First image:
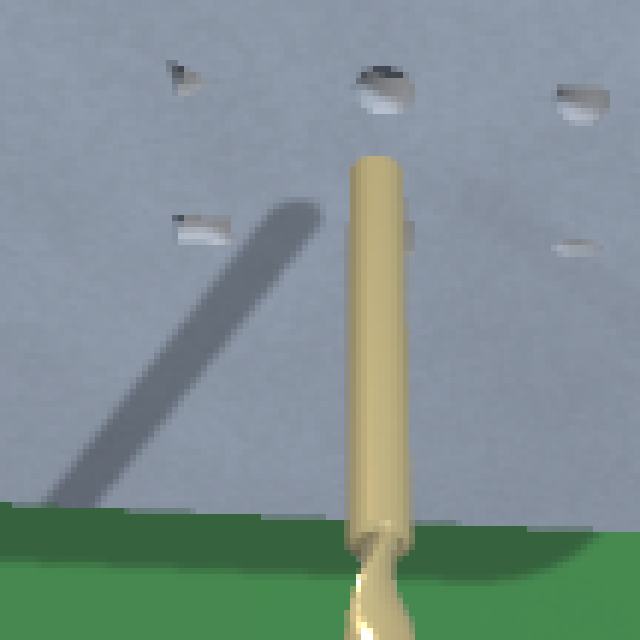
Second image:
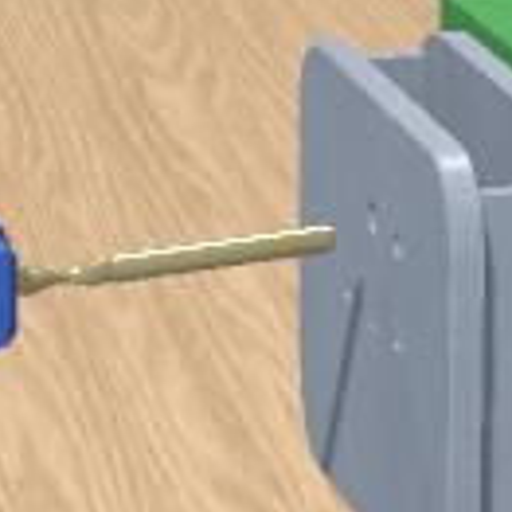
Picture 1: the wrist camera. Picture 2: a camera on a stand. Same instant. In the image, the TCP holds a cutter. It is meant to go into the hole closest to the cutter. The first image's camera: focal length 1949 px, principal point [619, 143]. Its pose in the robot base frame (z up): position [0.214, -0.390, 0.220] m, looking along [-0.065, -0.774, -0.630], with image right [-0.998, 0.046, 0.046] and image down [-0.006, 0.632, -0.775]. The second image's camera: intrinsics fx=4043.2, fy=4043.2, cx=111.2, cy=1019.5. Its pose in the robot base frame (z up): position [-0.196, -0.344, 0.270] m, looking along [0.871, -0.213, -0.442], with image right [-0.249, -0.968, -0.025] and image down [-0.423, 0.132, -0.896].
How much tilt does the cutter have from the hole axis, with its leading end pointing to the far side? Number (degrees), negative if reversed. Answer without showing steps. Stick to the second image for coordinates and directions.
6
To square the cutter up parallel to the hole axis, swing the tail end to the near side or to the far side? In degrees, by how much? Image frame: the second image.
6 degrees to the far side
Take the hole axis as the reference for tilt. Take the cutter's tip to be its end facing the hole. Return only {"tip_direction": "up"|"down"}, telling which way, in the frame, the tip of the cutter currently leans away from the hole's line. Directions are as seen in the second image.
{"tip_direction": "up"}
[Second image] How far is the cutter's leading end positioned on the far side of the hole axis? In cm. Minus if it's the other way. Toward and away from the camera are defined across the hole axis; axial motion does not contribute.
0.1
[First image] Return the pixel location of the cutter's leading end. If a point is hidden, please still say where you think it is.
[376, 172]
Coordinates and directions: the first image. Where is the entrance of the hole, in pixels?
[384, 90]
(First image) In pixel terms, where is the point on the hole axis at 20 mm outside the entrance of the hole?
[337, 344]
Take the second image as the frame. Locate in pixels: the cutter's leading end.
[330, 237]
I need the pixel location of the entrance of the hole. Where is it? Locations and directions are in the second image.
[372, 216]
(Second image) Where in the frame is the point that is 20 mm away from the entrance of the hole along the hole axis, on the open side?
[193, 230]
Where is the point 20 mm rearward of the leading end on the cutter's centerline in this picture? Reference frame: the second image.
[156, 263]
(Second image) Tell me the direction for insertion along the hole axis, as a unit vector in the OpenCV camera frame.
[0.98, -0.10, 0.16]
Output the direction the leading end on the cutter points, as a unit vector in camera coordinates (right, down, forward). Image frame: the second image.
[0.95, -0.18, 0.25]
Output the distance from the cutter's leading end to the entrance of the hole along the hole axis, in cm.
0.5
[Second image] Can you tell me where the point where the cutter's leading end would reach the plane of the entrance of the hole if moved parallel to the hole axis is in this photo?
[372, 234]
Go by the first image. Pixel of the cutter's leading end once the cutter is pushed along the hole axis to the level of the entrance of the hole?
[385, 118]
